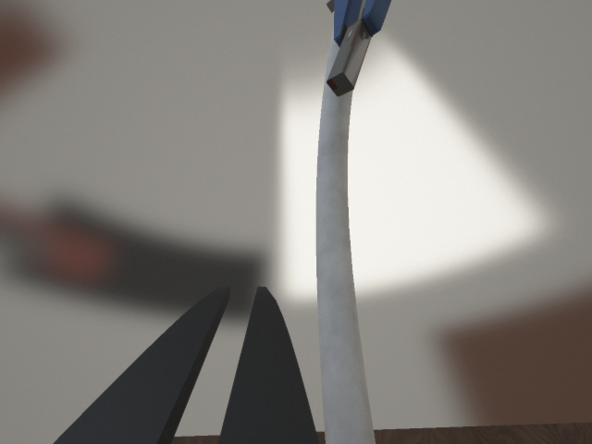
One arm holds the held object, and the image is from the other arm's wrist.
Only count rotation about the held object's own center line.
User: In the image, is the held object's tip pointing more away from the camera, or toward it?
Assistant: Toward
